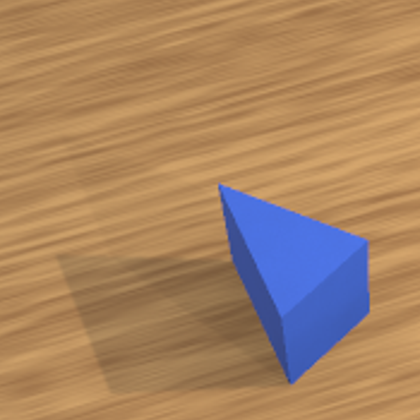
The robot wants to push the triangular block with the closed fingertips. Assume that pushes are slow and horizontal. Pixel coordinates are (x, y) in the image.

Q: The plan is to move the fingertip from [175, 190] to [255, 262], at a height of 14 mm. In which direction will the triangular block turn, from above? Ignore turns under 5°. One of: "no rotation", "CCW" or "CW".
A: no rotation
